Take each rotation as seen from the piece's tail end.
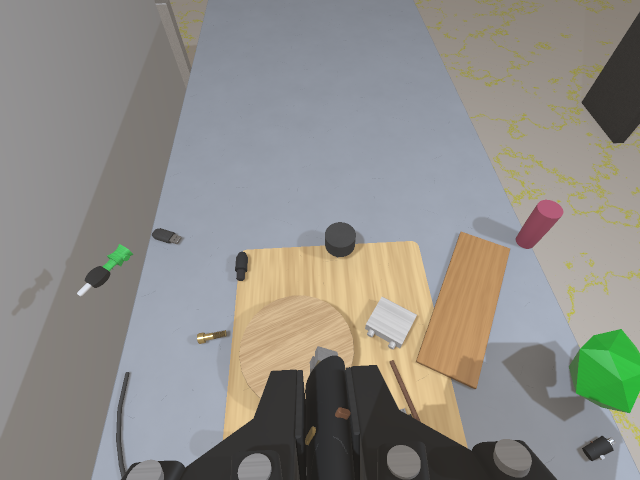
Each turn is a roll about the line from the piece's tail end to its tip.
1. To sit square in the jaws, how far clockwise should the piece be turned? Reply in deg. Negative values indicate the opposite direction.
-25
